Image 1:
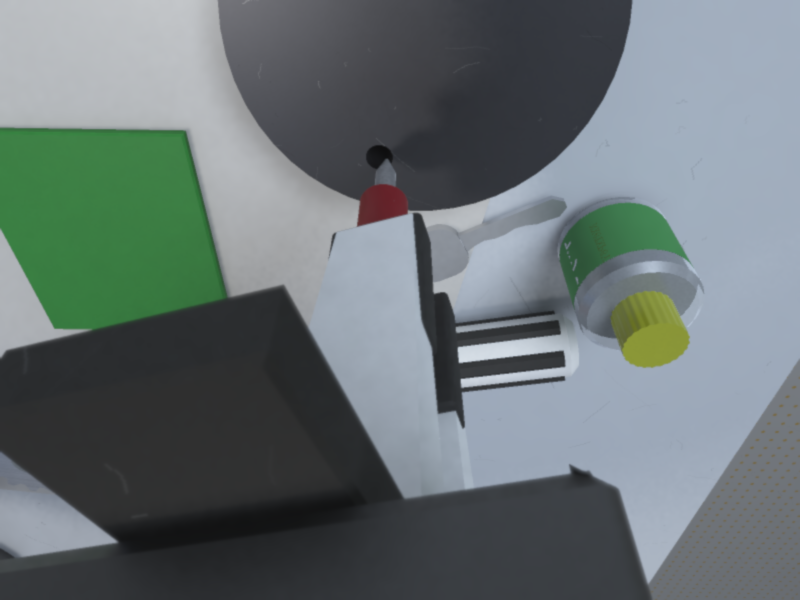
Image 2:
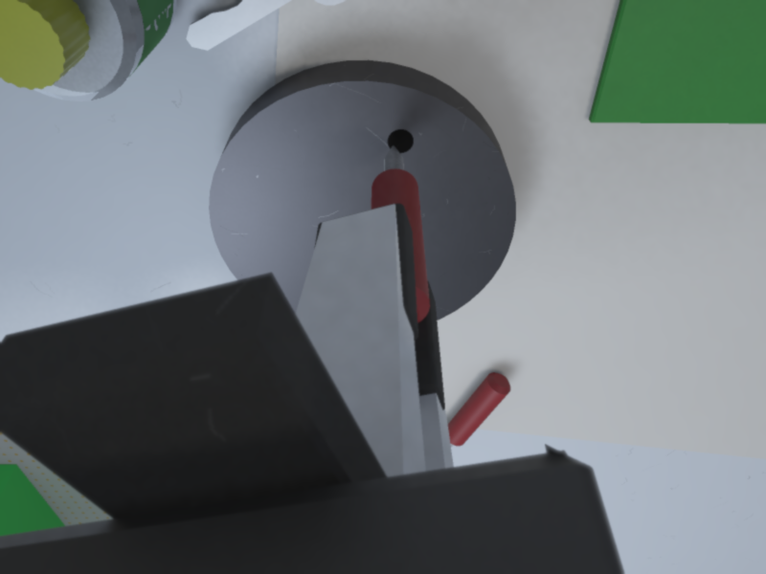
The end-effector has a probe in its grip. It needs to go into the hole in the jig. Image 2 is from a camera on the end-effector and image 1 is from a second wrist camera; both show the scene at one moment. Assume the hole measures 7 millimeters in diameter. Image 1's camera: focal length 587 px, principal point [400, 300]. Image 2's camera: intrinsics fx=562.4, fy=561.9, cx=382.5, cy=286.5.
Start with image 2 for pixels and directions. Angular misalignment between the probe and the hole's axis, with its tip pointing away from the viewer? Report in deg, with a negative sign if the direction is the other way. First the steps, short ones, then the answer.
If it were straight, the probe would be seen about 27° from end-on
It's seen about 27° from end-on
Its tail end leans 27 - 27 = 0°
=> 0
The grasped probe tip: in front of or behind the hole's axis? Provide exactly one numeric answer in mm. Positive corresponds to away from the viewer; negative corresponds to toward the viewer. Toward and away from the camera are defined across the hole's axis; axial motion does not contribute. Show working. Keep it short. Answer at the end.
Image 2: tip at [393, 147], hole at [400, 141]
Image 1: tip at [386, 160], hole at [379, 157]
Let g be the gap along the axis, d the offset away from image 2's camera, and s the offset to the right in image 2
s ≈ -2.0 mm
In image 2 it looks 1.3 mm out along the axis: 0.45 g + 0.89 d + 0.01 s = 1.3
In image 1 it looks 0.5 mm out along the axis: 0.47 g - 0.87 d + 0.14 s = 0.5
Solving: g = 2.3 mm, d = 0.3 mm
=> +0.3
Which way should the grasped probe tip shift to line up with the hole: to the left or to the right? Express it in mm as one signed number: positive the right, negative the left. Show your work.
Tip at [393, 147], hole at [400, 141]
Gap along the axis ≈ 2.3 mm
Pushed straight in, it lands at [393, 143]
Its miss has a component of 7.5 px to the left
Scale that way ≈ 3.79 px/mm
Offset = 7.5 / 3.79 = 2.0 mm
=> +2.0
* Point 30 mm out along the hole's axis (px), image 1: [373, 224]
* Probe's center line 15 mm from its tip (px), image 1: [384, 191]
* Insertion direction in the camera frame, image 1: [0.02, -0.67, 0.75]
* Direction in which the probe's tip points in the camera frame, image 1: [0.01, -0.67, 0.75]
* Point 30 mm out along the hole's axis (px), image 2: [404, 203]
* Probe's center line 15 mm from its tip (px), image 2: [394, 176]
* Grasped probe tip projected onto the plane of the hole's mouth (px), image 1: [387, 155]
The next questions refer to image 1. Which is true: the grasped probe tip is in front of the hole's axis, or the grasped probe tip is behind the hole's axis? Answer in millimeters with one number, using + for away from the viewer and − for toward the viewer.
-0.7
